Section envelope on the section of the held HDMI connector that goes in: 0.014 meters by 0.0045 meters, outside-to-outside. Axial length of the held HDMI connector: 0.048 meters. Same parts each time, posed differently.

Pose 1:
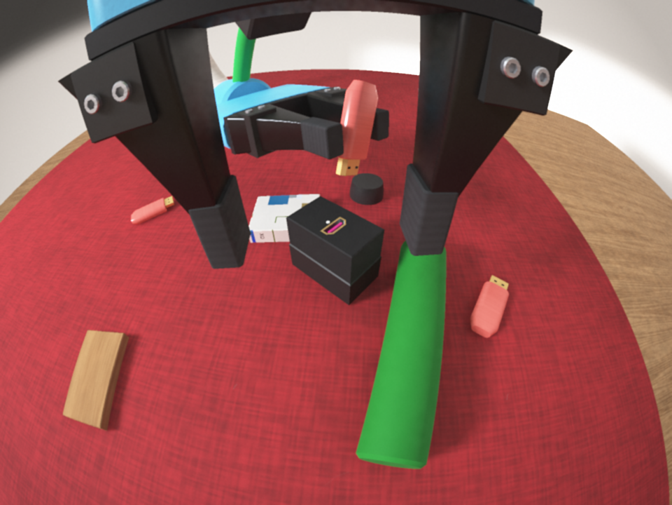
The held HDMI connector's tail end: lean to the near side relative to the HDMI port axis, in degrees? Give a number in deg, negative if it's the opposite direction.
-18

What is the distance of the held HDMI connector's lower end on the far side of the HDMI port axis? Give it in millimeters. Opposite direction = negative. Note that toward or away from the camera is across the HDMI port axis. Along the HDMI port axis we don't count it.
6.5

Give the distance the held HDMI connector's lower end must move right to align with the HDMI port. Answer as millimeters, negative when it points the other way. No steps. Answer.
-6.7
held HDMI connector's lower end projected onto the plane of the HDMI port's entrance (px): (346, 219)
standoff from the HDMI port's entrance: 29.8 mm

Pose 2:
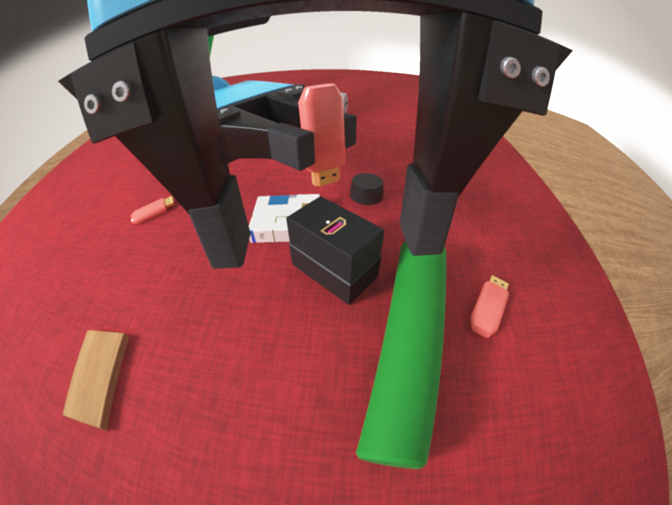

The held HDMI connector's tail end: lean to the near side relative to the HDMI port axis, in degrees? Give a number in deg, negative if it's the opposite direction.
-2

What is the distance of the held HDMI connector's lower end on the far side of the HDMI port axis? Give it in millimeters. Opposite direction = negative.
-0.3

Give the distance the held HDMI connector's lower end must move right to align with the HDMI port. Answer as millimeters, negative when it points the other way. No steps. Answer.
3.7
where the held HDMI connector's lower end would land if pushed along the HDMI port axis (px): (328, 226)
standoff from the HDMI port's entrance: 29.3 mm

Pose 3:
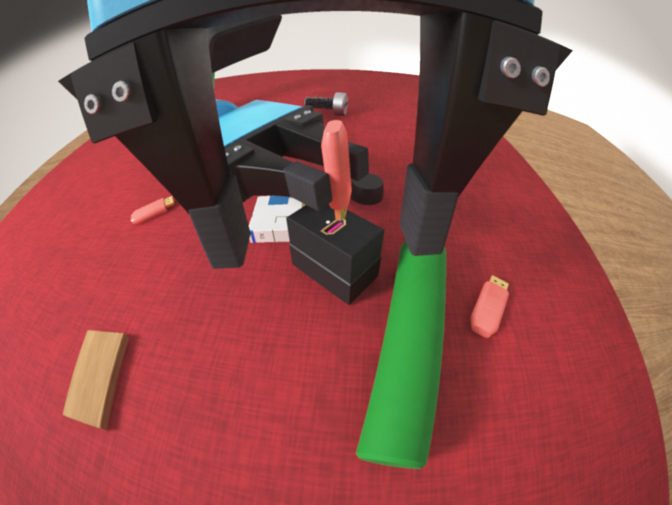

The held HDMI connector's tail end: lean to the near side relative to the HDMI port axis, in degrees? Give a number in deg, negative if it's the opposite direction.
3

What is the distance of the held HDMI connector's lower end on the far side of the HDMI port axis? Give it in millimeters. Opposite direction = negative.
-4.1

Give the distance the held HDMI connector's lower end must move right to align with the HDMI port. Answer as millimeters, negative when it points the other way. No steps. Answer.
-3.9
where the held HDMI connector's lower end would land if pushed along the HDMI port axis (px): (341, 231)
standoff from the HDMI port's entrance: 13.5 mm

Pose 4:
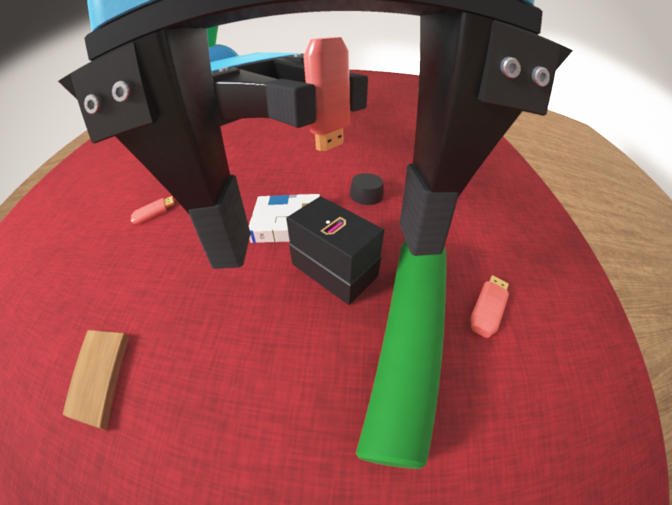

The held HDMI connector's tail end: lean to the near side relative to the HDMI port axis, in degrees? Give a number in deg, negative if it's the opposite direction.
1

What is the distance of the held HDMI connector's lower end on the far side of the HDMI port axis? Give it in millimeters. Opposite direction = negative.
-4.3

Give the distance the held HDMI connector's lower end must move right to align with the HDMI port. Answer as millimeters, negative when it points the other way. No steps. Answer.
1.4
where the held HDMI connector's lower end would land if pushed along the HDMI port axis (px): (332, 231)
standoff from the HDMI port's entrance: 50.8 mm

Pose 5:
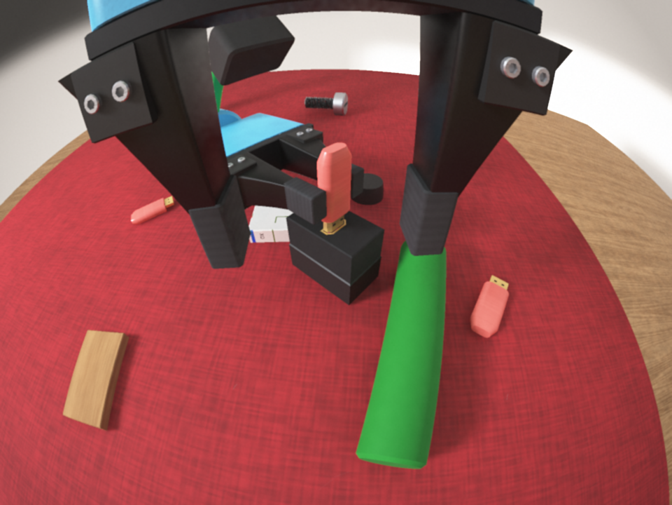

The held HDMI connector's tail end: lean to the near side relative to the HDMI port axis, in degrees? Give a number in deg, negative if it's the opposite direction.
0

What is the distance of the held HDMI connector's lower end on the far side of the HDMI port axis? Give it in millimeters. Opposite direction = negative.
0.0

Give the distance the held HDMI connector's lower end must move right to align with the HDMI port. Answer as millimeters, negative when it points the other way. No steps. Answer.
0.0
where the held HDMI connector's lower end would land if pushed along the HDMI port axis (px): (335, 226)
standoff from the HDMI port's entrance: 0.2 mm

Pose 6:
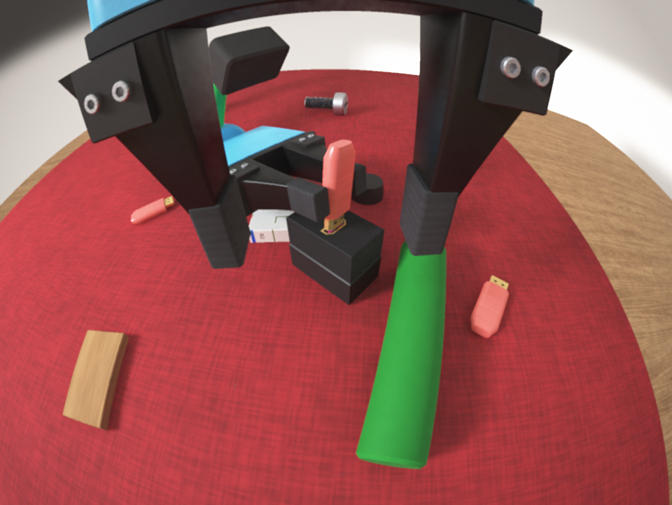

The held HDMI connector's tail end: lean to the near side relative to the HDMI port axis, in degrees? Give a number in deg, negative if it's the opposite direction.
-4

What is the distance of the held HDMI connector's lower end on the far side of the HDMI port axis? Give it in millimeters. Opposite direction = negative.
0.0

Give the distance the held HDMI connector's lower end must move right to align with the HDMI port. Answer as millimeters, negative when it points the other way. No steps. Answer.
0.1
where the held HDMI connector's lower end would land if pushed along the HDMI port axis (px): (334, 226)
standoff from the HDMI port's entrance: 0.8 mm

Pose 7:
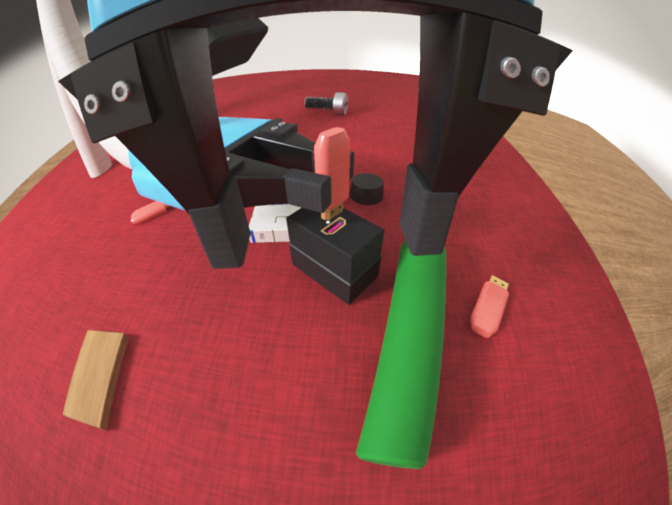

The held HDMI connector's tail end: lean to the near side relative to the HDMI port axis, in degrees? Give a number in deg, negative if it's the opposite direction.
0

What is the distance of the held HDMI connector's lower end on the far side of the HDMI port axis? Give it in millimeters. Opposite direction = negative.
1.6

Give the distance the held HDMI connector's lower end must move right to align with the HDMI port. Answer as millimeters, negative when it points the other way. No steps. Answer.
0.9
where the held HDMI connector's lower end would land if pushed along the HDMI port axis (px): (333, 224)
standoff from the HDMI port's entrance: 7.5 mm

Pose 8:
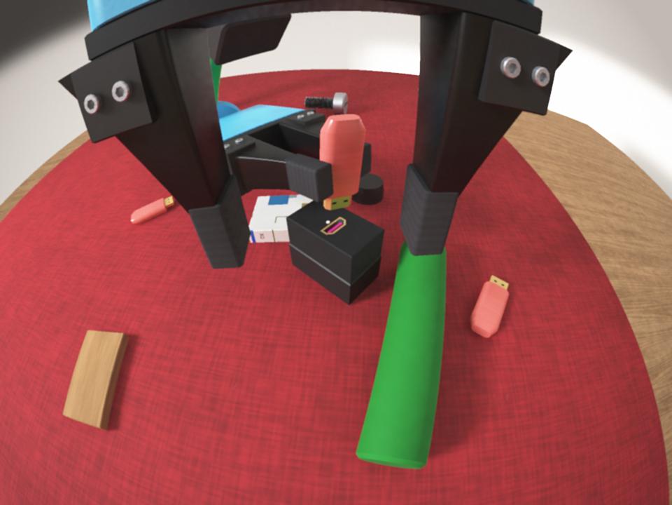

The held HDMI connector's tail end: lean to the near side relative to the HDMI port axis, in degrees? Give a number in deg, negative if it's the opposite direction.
3

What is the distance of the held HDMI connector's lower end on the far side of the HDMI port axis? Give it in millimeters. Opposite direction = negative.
-4.5

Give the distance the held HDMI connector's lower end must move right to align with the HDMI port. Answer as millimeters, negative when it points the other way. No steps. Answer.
-1.6
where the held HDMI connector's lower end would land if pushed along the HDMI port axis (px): (337, 231)
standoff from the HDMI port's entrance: 17.5 mm
